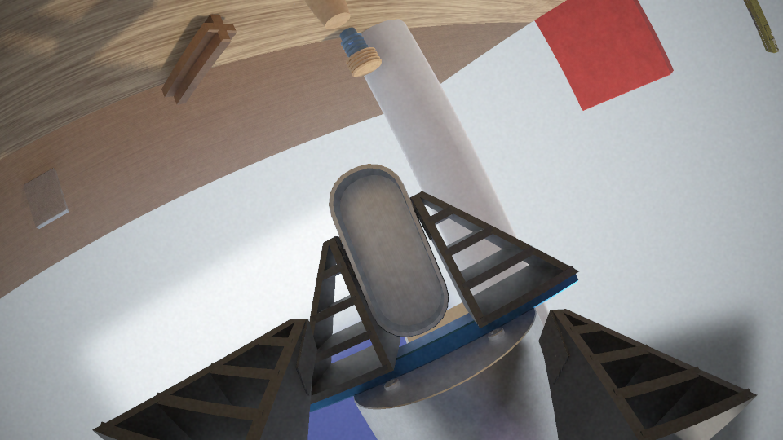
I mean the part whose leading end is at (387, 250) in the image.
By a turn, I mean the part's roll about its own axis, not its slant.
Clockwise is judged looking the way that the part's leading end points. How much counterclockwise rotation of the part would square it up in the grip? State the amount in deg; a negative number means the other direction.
-4

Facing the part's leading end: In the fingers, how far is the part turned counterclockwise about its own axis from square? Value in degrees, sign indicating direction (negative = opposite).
-4

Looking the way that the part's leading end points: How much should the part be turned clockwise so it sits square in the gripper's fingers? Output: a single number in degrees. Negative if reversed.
4
